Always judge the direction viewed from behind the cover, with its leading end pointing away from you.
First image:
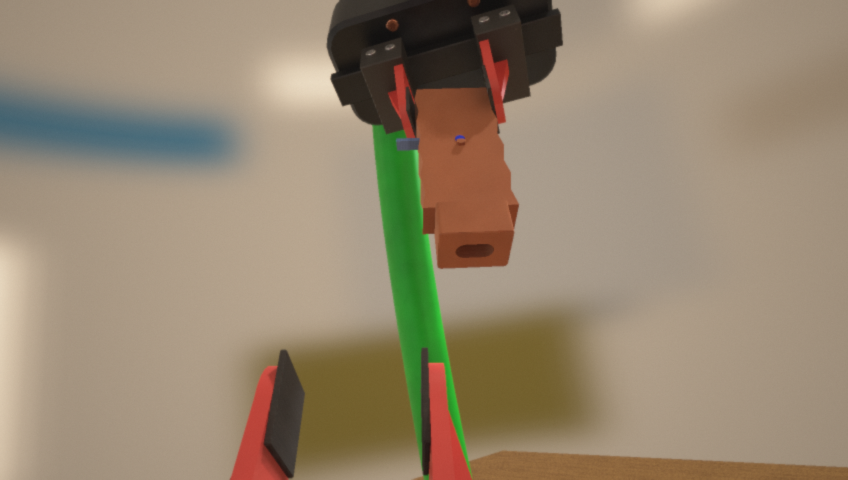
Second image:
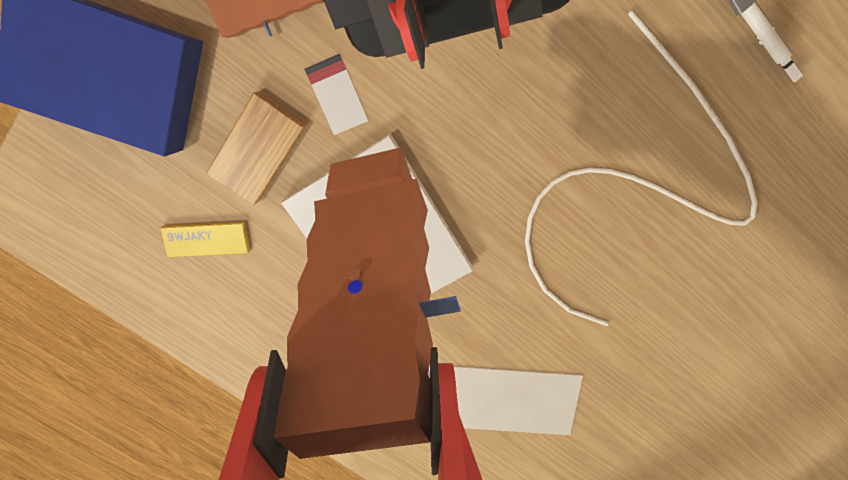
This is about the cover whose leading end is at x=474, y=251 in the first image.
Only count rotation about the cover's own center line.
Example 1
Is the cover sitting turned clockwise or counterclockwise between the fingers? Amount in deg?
16° counterclockwise
